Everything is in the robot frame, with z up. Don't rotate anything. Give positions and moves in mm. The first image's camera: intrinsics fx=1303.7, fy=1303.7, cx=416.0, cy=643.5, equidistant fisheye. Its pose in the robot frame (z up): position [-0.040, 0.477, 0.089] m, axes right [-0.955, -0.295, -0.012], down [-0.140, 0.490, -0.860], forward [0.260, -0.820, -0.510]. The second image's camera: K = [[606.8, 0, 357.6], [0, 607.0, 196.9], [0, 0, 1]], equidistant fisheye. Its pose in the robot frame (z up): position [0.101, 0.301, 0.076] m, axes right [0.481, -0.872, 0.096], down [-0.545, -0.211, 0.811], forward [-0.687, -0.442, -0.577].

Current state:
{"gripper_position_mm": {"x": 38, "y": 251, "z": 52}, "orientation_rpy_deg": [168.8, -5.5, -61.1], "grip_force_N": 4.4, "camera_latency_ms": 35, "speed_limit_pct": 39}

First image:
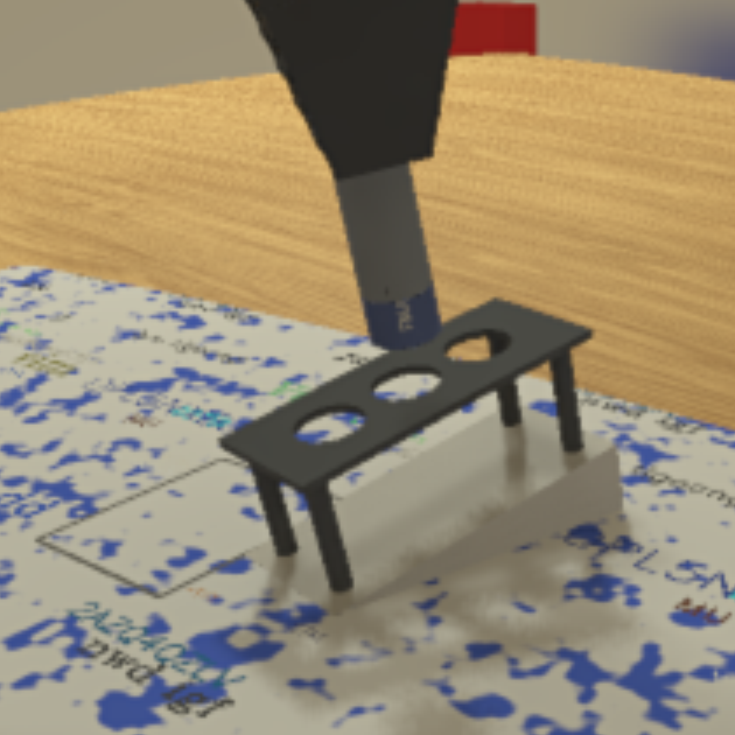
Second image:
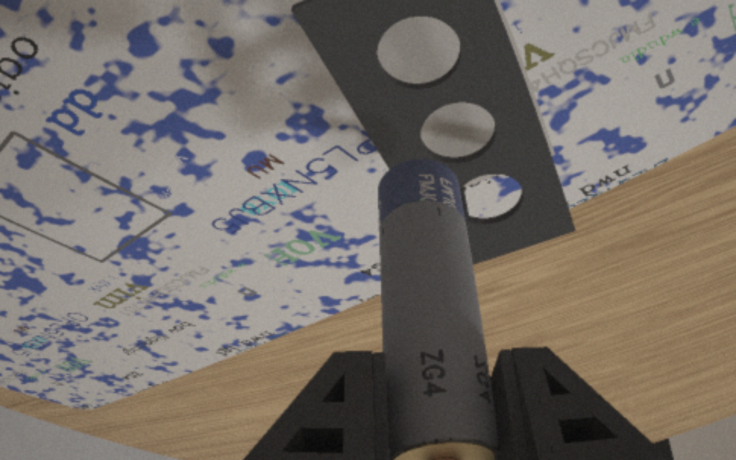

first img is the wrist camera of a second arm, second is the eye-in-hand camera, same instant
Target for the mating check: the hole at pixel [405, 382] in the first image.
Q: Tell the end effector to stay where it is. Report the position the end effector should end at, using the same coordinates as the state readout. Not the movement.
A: {"x": 38, "y": 251, "z": 52}

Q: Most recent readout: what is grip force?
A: 4.4 N
